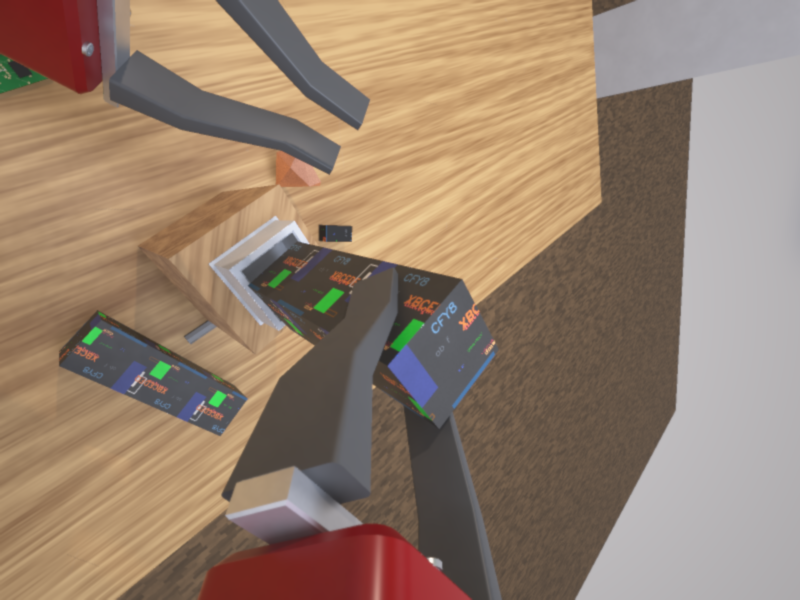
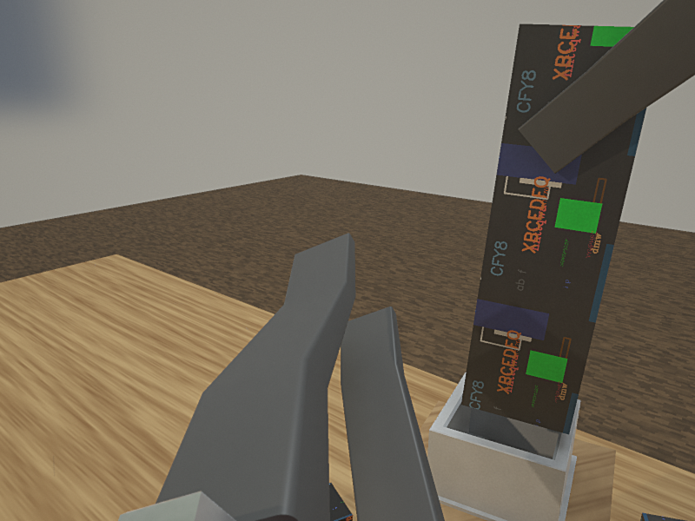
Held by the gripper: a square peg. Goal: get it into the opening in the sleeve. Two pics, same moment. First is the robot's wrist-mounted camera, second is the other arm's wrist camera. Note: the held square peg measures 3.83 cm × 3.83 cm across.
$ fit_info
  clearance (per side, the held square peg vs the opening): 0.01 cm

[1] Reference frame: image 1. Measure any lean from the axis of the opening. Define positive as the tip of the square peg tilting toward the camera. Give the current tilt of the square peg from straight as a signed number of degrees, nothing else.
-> -2

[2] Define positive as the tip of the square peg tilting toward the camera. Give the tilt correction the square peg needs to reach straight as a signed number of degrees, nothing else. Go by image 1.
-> 2

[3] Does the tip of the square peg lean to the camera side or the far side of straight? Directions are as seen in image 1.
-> It leans to the far side, by 2°.

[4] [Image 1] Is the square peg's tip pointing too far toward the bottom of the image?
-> No

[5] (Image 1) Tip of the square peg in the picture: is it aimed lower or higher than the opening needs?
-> higher

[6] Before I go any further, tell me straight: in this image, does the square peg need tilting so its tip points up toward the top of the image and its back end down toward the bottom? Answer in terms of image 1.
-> No

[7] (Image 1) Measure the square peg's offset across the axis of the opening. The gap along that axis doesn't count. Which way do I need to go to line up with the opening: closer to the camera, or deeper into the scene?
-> Closer to the camera.

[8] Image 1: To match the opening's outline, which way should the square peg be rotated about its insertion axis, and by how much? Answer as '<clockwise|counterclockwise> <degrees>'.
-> clockwise 5

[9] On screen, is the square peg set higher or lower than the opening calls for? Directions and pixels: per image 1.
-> lower

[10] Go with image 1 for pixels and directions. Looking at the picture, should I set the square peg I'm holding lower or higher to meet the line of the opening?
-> higher

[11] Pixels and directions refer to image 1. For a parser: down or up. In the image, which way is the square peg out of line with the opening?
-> down

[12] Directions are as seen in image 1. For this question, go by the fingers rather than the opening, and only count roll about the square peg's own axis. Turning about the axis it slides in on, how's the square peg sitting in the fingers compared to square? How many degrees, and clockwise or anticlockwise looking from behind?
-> 3 degrees anticlockwise

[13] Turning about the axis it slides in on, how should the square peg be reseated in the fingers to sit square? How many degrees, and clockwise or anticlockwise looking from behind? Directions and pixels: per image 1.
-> 3 degrees clockwise

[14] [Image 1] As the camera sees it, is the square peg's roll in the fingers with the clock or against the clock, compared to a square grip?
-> against the clock
